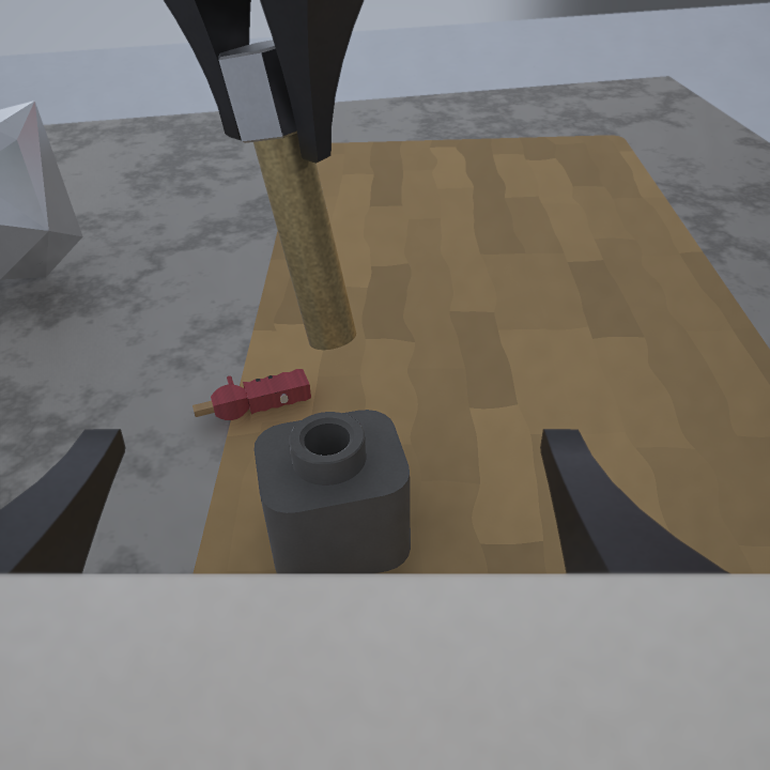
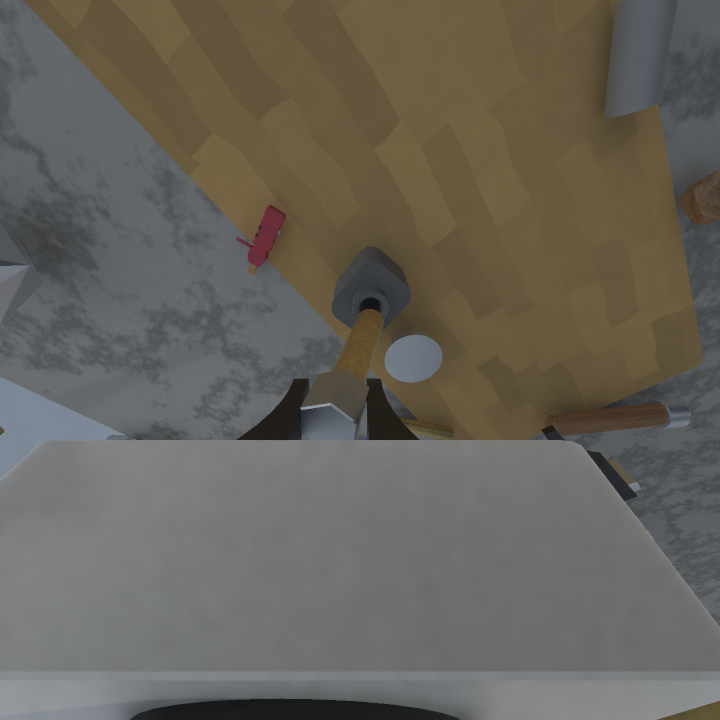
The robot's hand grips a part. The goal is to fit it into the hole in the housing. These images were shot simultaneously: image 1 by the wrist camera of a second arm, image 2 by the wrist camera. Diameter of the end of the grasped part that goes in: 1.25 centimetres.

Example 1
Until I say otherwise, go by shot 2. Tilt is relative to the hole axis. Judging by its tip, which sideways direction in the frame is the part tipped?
Right
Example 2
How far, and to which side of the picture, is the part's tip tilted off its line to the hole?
12° to the right
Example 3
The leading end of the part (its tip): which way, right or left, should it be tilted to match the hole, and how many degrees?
Left, 12°
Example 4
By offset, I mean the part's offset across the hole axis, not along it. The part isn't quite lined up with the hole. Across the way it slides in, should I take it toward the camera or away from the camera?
away
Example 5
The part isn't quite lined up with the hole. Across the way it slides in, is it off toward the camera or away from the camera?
toward
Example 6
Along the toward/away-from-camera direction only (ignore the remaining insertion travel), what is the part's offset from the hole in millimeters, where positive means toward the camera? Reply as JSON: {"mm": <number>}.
{"mm": 7}
